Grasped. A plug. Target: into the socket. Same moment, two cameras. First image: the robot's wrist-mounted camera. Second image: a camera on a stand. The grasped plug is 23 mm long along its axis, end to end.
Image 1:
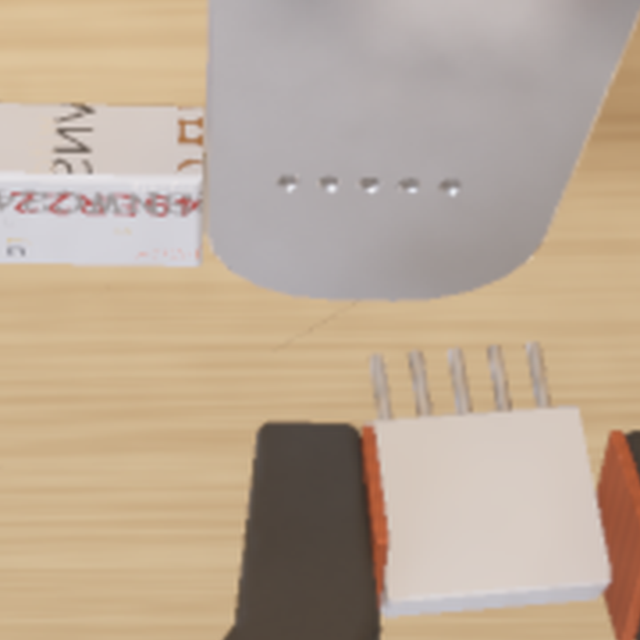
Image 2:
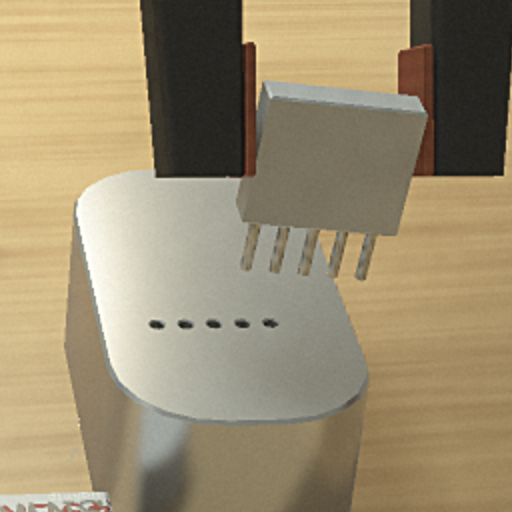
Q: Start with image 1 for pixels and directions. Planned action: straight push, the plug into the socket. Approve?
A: Not yet. Tilt the plug's rear end 6° left, pivoting on its tip. Shift the plug 6.9 mm left and 8.9 mm closer to the camera. Then slide it straight in.
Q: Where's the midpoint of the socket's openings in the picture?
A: (369, 184)
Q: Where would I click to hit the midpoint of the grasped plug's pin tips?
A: (454, 351)
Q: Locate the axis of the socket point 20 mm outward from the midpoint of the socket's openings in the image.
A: (374, 395)
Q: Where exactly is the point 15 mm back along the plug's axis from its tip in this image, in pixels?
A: (480, 508)
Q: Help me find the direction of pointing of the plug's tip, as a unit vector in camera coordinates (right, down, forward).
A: [-0.10, -0.93, 0.35]
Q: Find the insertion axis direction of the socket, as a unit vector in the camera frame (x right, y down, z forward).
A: [0.01, -0.94, 0.35]
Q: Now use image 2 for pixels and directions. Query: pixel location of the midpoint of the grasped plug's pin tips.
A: (303, 272)
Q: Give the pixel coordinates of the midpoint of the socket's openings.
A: (214, 323)
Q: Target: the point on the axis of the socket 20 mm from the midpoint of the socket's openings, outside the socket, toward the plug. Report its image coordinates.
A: (229, 179)
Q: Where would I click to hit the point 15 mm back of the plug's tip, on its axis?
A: (330, 160)
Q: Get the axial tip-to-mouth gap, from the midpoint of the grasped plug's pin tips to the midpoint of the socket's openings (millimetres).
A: 11.8
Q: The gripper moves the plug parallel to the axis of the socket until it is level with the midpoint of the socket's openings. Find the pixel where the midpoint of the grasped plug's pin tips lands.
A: (292, 357)
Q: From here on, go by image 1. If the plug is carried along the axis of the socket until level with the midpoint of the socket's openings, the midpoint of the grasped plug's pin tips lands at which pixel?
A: (449, 234)
